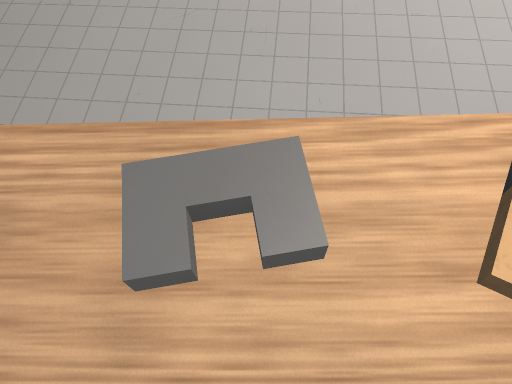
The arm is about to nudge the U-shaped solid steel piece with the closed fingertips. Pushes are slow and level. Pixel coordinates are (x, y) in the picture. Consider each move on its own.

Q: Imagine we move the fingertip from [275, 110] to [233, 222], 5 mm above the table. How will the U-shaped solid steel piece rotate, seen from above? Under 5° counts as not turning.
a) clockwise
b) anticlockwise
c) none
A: a

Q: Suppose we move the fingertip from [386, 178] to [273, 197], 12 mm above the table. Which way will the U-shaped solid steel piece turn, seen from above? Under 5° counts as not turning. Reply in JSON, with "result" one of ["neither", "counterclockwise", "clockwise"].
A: {"result": "neither"}

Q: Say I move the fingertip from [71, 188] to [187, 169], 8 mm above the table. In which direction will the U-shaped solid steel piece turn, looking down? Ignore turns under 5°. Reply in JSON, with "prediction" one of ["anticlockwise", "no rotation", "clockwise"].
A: {"prediction": "clockwise"}

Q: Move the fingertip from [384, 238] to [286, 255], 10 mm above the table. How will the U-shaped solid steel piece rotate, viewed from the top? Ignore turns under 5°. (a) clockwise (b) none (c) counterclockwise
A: a

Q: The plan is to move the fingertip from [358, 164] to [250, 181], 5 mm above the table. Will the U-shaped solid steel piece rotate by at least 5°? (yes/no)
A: yes

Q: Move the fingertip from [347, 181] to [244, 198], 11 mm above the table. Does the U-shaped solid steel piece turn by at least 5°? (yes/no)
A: no
